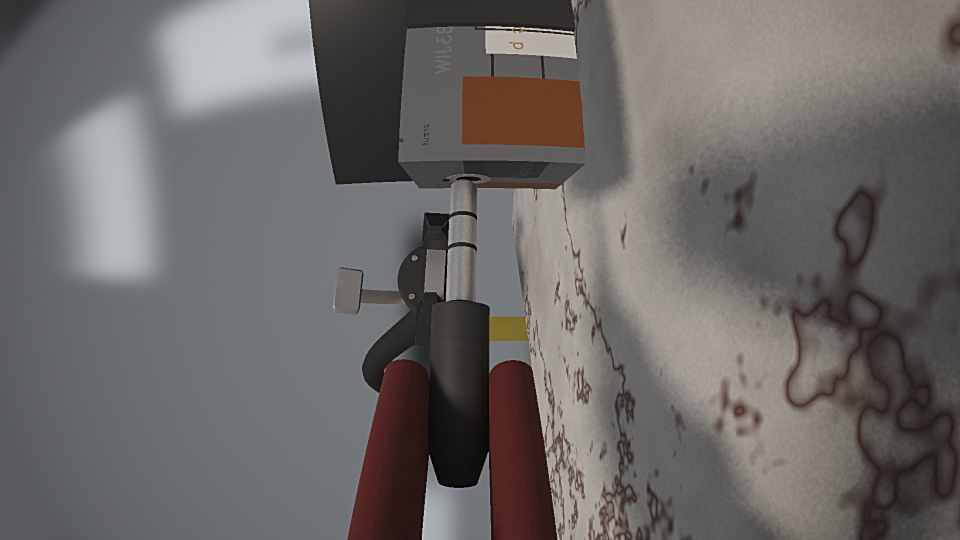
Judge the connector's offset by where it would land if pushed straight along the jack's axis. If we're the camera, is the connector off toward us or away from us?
toward us

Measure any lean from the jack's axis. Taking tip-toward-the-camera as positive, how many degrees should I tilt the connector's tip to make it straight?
21 degrees

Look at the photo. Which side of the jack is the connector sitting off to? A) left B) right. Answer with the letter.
A
